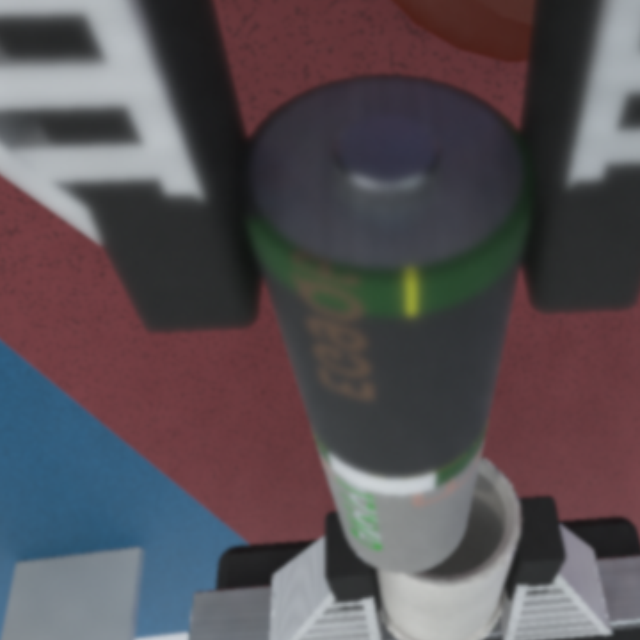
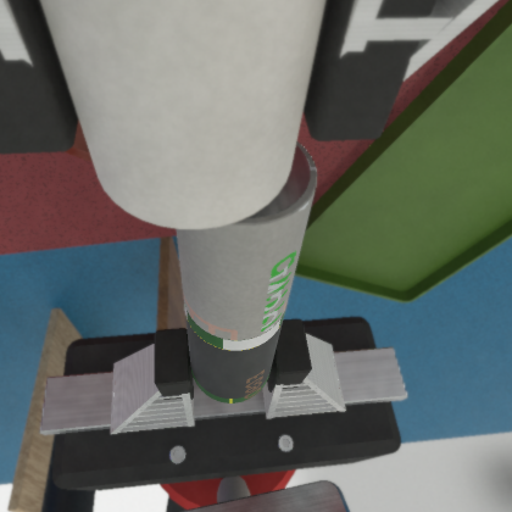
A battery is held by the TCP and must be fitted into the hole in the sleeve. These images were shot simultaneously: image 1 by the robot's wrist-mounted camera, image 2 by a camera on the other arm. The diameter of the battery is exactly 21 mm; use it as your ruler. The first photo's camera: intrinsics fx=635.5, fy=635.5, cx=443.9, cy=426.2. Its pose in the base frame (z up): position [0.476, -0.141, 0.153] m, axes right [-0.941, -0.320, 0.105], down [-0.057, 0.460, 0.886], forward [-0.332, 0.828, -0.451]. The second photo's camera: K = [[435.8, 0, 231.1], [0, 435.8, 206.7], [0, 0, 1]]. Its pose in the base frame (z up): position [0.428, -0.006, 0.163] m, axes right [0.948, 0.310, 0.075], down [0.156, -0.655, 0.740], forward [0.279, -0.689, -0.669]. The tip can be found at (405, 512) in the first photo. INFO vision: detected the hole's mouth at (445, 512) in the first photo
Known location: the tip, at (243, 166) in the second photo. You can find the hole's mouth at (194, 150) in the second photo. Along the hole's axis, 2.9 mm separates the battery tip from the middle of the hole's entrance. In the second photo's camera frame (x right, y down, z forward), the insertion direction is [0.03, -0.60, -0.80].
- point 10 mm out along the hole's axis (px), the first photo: (446, 486)
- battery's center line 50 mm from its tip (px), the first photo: (396, 334)
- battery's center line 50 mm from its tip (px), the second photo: (233, 327)
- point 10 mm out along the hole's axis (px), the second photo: (197, 196)
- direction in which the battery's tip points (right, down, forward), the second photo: [0.03, -0.66, -0.75]
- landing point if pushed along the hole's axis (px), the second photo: (245, 152)
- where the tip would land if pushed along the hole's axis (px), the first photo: (405, 519)
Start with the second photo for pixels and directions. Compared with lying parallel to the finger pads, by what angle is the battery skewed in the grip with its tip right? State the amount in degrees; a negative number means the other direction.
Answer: 0
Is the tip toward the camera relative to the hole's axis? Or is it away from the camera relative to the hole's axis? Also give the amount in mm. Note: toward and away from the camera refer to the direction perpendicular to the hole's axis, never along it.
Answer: toward, 0.1 mm
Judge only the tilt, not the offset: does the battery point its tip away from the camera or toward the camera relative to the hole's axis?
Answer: away
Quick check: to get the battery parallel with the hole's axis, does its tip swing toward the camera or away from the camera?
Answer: toward
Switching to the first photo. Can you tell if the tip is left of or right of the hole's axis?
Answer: left
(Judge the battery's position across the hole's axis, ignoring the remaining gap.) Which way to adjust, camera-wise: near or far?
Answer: Far.
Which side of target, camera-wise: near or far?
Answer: Near.
